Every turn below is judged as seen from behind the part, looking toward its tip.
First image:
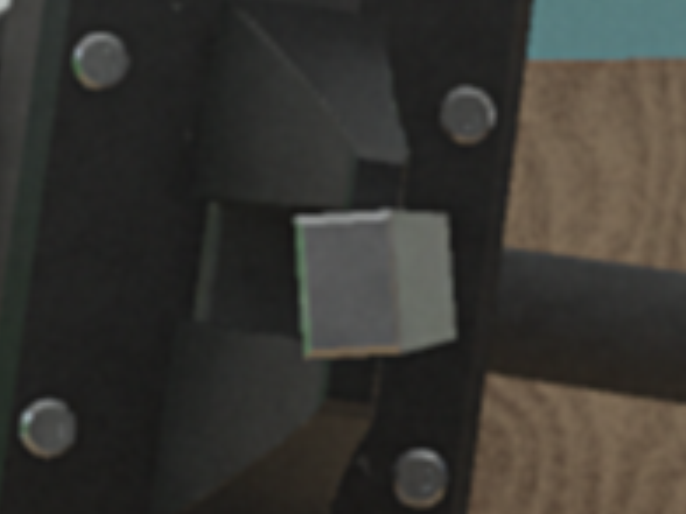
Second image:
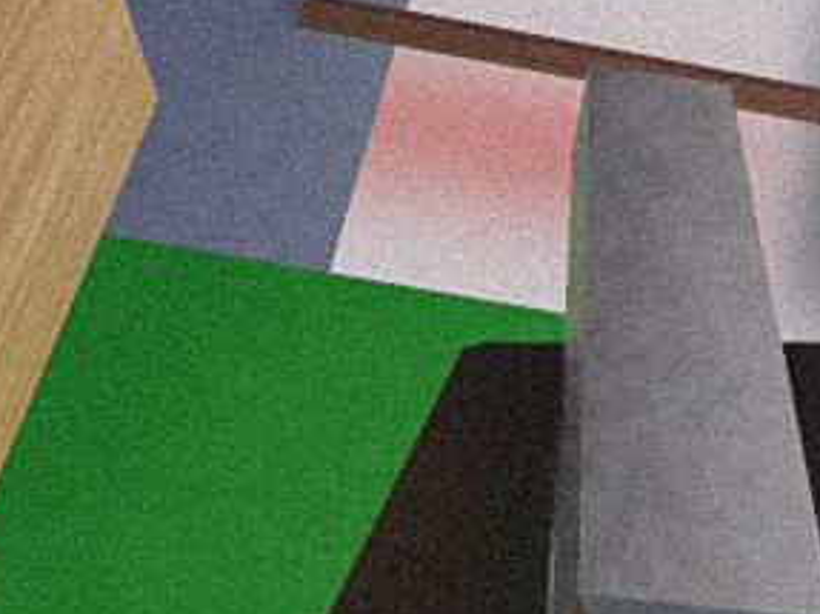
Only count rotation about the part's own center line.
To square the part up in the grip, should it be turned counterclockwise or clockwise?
Counterclockwise
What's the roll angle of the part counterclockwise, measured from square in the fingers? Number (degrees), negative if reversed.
-11
